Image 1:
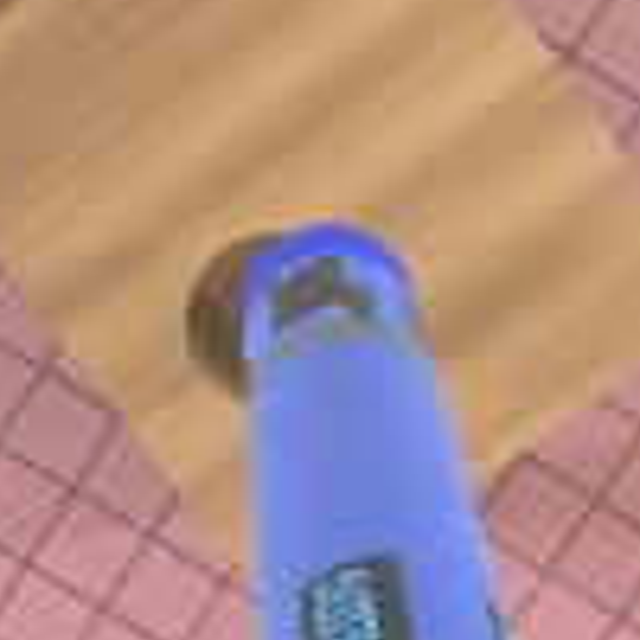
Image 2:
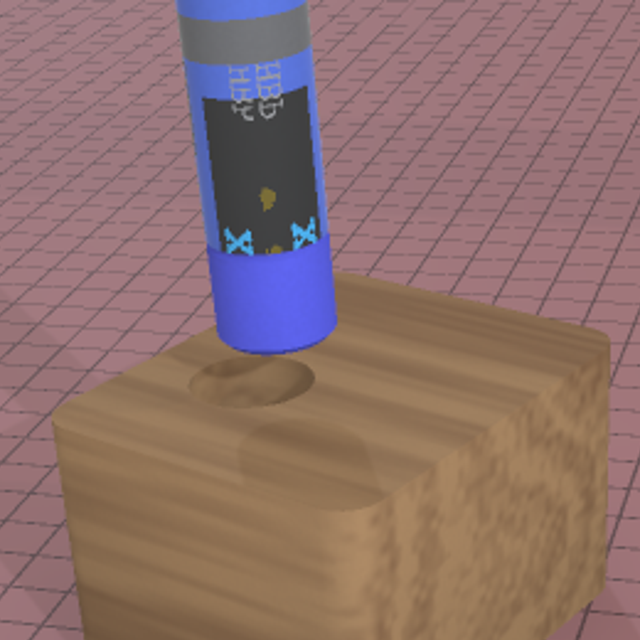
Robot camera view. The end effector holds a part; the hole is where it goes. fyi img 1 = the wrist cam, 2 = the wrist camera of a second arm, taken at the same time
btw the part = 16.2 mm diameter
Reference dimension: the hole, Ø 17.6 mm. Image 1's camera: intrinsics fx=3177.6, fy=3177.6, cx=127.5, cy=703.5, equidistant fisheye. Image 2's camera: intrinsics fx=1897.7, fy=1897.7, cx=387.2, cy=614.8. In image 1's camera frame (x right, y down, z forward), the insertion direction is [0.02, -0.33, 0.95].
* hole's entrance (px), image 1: (277, 321)
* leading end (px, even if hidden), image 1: (328, 306)
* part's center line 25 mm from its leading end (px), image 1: (339, 373)
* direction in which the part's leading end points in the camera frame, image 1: [0.02, -0.35, 0.94]
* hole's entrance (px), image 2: (251, 381)
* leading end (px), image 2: (277, 333)
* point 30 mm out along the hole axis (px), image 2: (233, 170)
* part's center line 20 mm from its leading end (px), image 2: (262, 190)
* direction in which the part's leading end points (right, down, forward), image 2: [0.07, 0.85, 0.52]
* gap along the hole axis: 8 mm
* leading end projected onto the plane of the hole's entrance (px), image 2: (282, 390)
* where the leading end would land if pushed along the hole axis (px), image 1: (324, 288)

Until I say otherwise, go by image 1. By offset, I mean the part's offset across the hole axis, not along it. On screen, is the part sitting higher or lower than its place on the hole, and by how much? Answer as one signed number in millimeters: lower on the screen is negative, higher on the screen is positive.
+3 mm

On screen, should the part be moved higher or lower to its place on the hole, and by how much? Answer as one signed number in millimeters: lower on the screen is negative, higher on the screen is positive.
-3 mm

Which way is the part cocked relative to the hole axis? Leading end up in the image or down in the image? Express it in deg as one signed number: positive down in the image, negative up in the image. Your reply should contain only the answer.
-2

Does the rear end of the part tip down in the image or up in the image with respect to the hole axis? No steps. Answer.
down

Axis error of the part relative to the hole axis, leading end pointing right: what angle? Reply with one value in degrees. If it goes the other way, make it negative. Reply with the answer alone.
0

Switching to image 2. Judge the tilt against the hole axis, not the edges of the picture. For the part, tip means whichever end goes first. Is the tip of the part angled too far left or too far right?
Too far right

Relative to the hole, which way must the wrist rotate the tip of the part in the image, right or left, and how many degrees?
Left, 2 degrees
